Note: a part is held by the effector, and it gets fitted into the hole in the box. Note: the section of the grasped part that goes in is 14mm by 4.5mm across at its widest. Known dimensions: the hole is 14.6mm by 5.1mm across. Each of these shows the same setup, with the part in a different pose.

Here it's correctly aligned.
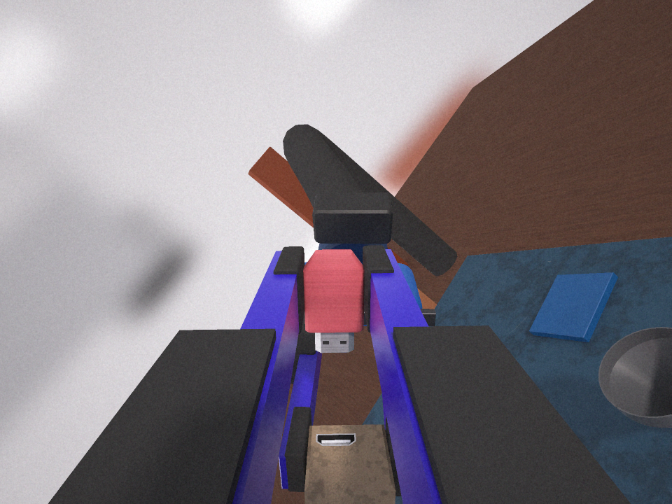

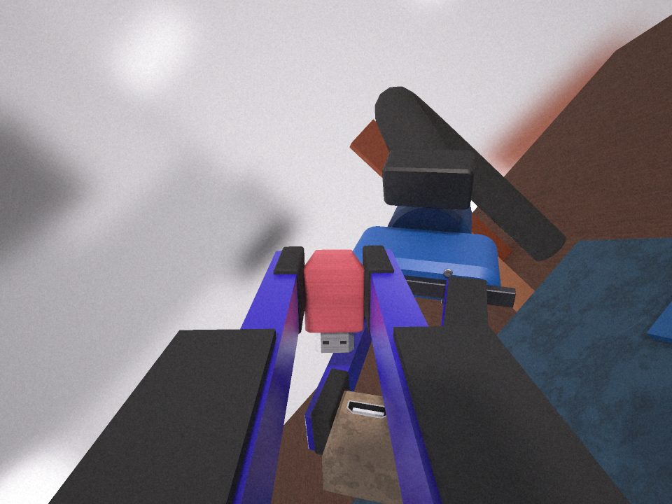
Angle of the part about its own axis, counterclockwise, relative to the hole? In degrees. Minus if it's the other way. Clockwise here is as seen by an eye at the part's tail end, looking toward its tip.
+15
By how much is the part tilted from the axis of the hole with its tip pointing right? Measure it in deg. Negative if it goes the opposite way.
0
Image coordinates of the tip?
(334,349)
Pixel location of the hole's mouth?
(368,409)
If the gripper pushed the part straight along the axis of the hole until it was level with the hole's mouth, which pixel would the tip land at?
(335,392)

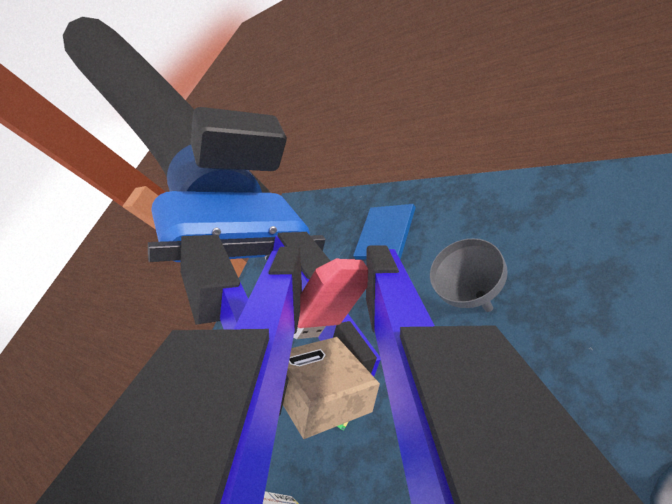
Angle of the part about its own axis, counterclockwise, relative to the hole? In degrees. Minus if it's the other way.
0
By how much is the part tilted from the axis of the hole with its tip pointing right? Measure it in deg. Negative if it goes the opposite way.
-18
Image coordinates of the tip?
(305,333)
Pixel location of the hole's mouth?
(307,358)
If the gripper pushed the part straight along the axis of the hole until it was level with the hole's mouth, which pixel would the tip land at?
(301,360)

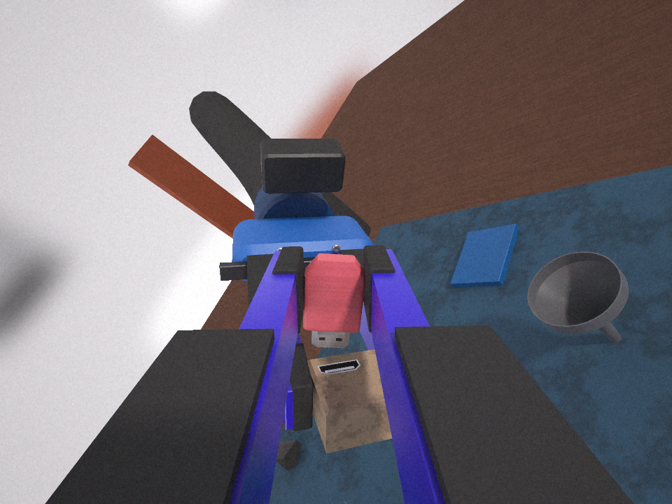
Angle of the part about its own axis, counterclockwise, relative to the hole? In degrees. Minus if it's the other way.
-16
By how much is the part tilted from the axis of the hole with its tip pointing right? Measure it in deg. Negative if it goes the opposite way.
-3
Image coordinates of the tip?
(330,343)
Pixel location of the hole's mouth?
(339,367)
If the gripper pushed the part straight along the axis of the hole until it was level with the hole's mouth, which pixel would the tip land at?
(329,361)

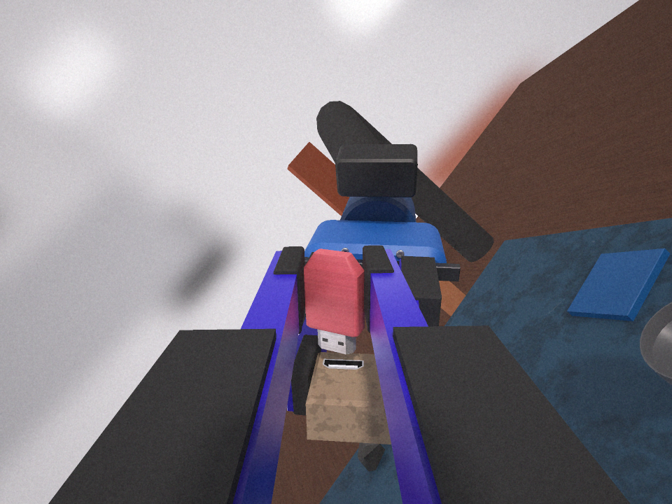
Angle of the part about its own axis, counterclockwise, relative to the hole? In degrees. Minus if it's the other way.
-20
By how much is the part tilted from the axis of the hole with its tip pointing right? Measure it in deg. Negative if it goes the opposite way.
+1
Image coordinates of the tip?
(335,348)
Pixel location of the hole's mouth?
(343,364)
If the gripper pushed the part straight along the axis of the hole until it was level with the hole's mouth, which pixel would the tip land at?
(336,371)
